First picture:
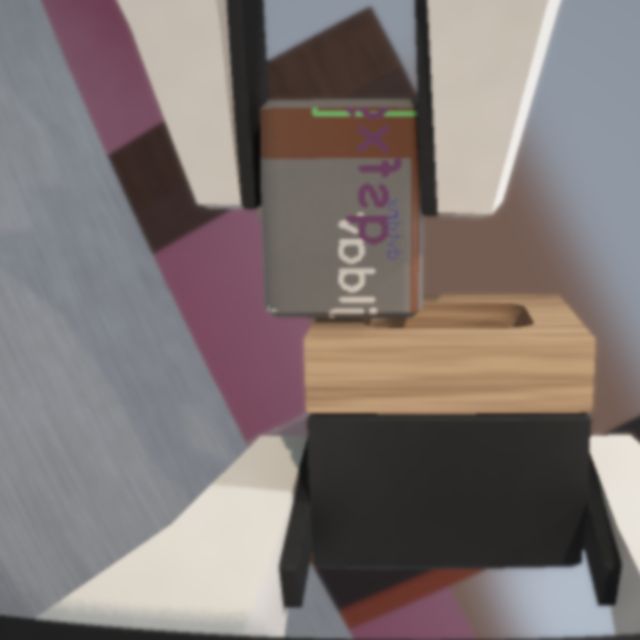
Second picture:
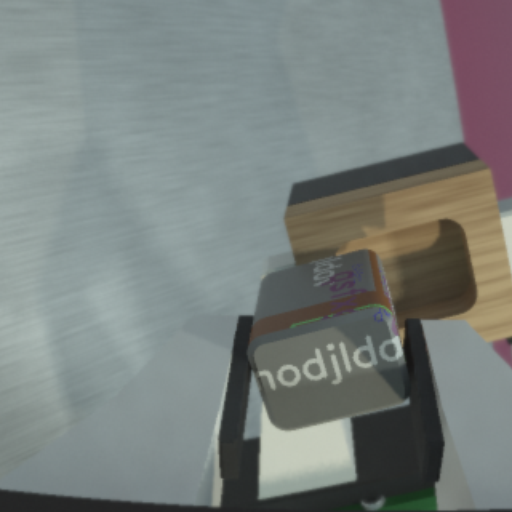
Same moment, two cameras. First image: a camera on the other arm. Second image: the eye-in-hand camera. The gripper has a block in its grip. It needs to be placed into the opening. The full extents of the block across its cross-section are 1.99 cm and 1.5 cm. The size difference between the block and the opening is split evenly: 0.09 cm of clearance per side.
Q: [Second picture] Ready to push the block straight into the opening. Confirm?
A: Not yet. Tilt the block's tail end 2° toward the viewer, pivoting on its leading end. Shift the block 13 mm to the right and 2 mm toward the viewer. Then guide it straight in.
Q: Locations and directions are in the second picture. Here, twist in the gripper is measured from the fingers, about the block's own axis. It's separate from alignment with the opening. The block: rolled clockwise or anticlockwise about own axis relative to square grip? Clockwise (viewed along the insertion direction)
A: Anticlockwise
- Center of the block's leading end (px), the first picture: [345, 306]
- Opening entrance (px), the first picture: [447, 314]
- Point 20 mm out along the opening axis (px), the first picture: [447, 161]
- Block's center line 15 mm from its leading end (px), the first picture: [344, 191]
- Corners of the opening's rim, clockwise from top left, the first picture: [368, 302], [522, 302], [537, 327], [360, 328]
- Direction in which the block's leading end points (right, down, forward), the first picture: [-0.01, 0.97, 0.25]
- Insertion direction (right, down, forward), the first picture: [0.00, 0.98, 0.21]
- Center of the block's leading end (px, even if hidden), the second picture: [328, 301]
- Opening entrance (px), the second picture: [407, 278]
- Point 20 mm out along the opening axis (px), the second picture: [418, 321]
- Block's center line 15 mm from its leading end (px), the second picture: [329, 338]
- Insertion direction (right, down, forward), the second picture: [0.03, -0.23, 0.97]
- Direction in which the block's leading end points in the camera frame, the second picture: [0.01, -0.26, 0.97]
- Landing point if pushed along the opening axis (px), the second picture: [328, 298]
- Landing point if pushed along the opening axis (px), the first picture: [345, 314]
